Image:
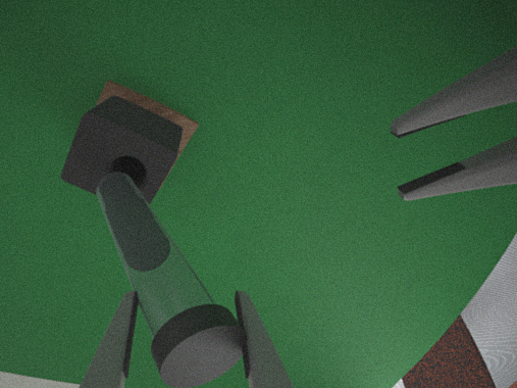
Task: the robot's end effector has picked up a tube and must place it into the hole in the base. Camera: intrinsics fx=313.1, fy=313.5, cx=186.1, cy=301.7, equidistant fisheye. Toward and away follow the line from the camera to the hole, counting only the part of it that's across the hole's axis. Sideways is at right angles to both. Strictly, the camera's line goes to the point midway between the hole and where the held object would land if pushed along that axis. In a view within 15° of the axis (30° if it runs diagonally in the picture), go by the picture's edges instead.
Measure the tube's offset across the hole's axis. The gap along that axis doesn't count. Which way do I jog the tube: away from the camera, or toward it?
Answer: toward
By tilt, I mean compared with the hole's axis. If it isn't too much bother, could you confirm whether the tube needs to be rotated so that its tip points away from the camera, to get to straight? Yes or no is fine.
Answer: No
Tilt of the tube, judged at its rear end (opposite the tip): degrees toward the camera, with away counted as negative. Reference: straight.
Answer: 15°
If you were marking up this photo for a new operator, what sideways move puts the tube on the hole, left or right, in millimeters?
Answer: Right, 1.9 mm
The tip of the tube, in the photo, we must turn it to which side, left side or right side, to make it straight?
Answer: right
